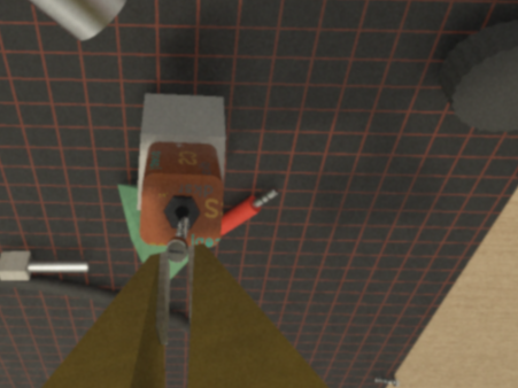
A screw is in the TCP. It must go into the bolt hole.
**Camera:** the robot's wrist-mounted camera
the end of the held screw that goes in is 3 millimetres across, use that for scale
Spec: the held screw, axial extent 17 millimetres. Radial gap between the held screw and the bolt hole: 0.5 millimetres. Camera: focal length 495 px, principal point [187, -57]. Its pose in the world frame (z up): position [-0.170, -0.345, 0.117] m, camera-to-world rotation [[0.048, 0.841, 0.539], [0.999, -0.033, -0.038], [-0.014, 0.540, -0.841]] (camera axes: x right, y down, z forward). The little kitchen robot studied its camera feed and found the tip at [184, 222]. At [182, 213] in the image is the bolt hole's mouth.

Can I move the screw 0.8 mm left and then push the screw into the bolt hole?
Not yet. Swing the screw's back end 8 degrees right and 7 degrees farther from the camera, pivoting on its tip. Then make that move, and slide it straight in.
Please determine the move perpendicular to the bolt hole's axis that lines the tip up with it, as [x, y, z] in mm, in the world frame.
[-0.1, -0.8, 0.0]
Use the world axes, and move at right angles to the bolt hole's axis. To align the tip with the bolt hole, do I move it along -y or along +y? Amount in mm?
-y, 0.8 mm
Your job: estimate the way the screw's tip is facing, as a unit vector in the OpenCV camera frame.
[0.12, 0.11, 0.99]
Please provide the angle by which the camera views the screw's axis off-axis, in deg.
24 degrees
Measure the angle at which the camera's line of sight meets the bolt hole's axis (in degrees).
29 degrees
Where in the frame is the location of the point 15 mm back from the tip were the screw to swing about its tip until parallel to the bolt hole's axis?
[185, 255]
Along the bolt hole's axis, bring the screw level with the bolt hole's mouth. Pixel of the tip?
[184, 213]
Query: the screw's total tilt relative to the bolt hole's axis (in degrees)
10 degrees
